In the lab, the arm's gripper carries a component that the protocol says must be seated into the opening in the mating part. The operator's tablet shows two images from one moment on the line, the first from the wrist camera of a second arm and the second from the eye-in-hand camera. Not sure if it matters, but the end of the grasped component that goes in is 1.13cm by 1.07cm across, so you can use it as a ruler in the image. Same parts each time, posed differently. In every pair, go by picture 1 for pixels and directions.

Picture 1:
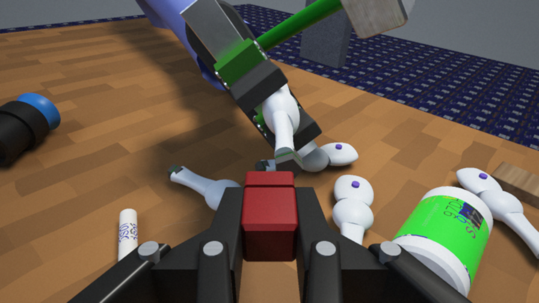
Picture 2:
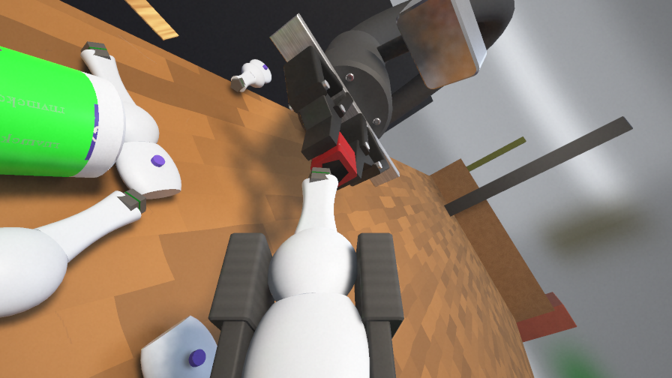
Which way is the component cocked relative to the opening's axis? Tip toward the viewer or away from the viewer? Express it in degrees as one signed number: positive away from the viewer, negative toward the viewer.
-1

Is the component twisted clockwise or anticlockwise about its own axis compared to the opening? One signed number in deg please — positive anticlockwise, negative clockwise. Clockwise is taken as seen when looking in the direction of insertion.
-20

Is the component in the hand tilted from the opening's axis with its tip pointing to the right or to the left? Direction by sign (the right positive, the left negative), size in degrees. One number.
+2
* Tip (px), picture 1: [288, 170]
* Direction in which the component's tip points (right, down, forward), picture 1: [0.03, 0.56, -0.82]

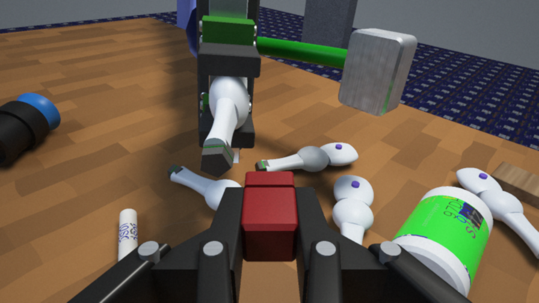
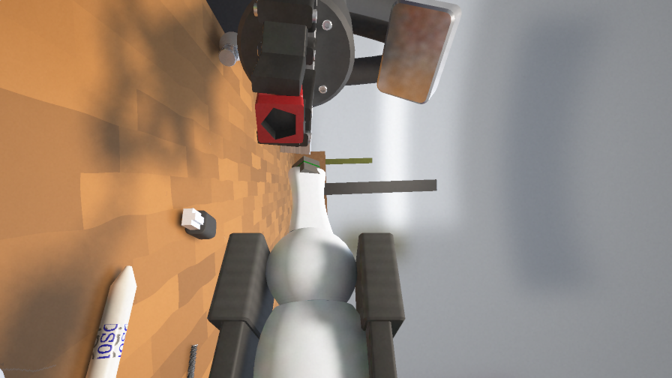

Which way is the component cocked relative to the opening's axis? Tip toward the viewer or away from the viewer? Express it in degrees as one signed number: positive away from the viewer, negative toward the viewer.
0

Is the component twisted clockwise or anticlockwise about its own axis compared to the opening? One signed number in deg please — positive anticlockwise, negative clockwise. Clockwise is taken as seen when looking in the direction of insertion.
-6

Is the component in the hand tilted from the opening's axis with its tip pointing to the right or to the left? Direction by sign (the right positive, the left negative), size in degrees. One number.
0
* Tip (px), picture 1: [214, 165]
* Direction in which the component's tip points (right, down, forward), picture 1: [0.00, 0.58, -0.82]
